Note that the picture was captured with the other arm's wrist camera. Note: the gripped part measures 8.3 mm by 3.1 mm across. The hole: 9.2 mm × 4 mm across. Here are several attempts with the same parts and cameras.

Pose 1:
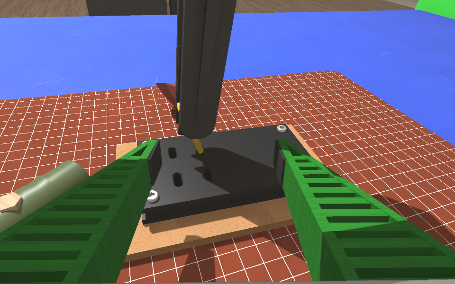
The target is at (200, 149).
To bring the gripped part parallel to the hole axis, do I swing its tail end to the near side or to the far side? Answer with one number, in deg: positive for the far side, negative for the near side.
3
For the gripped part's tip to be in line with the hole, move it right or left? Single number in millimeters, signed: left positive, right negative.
-0.1
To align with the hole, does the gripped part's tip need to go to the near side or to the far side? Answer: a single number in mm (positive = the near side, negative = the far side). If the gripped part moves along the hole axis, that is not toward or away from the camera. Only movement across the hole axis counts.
-1.6

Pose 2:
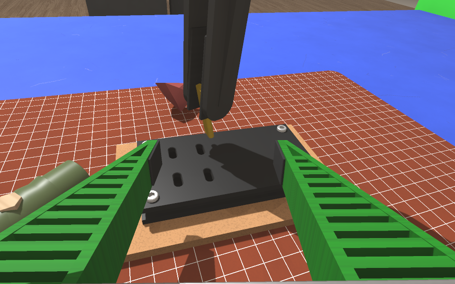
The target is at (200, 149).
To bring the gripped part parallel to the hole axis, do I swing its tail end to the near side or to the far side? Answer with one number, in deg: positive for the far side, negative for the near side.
4
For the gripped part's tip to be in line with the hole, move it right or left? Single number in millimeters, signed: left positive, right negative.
4.9
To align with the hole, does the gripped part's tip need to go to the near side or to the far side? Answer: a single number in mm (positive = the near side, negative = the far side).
3.8

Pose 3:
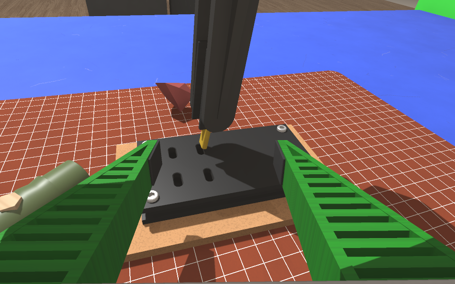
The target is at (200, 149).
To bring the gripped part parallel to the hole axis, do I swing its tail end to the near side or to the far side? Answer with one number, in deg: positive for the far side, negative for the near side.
-4
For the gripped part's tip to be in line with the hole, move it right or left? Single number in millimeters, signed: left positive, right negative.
1.4
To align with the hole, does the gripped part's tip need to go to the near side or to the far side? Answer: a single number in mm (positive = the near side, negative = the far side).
0.3

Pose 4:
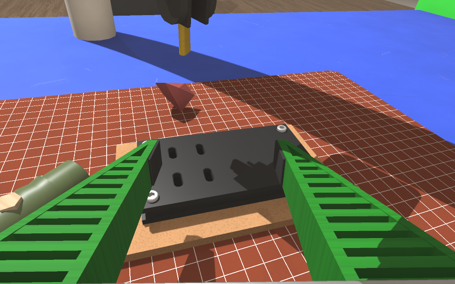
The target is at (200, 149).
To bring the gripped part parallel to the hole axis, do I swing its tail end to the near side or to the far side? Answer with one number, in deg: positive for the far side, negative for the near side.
0
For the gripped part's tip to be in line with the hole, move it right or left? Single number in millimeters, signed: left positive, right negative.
-6.7
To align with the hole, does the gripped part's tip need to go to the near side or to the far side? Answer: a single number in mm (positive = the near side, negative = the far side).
9.2

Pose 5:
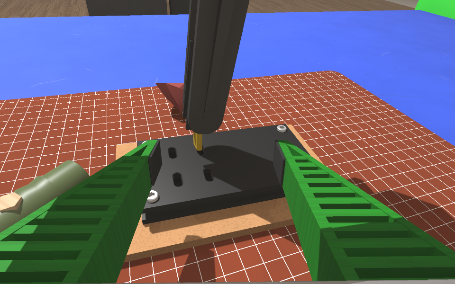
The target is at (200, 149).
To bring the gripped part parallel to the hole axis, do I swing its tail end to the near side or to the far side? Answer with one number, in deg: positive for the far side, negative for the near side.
-2
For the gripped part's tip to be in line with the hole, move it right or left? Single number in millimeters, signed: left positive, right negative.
-1.4
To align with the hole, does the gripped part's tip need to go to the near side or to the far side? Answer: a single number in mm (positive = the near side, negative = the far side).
-0.8

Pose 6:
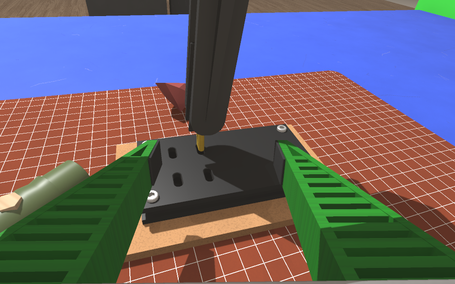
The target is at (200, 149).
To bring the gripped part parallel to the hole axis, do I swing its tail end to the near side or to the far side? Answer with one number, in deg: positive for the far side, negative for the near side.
0
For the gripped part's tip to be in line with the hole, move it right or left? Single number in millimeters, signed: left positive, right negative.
0.0
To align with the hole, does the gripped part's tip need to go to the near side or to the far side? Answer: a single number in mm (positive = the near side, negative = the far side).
0.0

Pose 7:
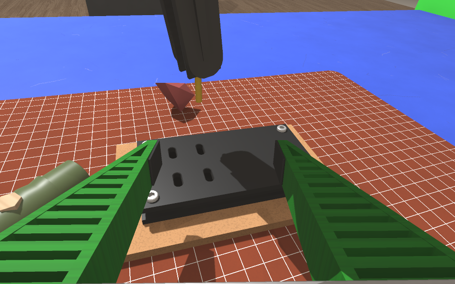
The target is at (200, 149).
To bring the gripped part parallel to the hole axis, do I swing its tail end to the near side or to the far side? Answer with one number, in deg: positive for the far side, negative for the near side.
-7
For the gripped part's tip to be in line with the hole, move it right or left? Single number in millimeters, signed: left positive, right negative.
-0.7
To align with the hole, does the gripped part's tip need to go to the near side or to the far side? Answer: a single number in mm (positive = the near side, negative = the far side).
3.9

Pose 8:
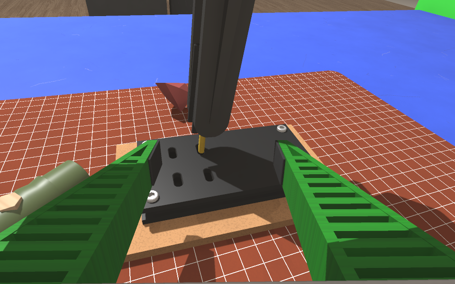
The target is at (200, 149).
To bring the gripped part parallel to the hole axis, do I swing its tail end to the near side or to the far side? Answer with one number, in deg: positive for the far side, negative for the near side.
-1
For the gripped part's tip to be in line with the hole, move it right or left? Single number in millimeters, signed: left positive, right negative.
0.5
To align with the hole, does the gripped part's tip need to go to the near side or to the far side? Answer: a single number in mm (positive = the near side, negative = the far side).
-1.7
